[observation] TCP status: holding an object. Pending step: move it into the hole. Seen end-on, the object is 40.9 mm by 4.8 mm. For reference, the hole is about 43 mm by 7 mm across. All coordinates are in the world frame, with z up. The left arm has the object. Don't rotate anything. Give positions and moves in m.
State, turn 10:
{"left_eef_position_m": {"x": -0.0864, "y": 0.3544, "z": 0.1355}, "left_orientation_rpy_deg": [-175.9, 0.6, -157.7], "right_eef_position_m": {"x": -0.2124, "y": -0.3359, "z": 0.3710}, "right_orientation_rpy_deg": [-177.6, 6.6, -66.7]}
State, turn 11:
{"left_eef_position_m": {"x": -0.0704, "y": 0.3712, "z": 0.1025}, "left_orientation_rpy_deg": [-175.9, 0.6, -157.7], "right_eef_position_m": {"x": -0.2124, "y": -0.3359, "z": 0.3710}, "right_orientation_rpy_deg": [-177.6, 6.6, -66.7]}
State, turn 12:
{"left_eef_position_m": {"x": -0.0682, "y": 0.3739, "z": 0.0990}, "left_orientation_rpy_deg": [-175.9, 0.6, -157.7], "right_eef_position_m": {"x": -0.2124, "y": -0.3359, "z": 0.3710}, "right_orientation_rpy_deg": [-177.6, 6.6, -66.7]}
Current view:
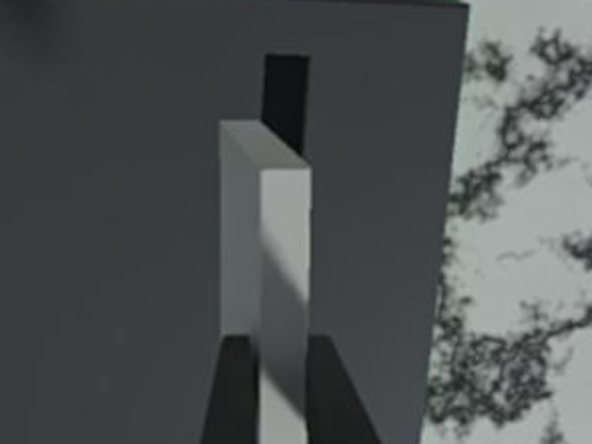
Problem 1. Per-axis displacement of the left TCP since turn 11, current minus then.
{"x": 0.0022, "y": 0.0027, "z": -0.0035}

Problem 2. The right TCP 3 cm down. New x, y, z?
{"x": -0.2124, "y": -0.3359, "z": 0.3410}
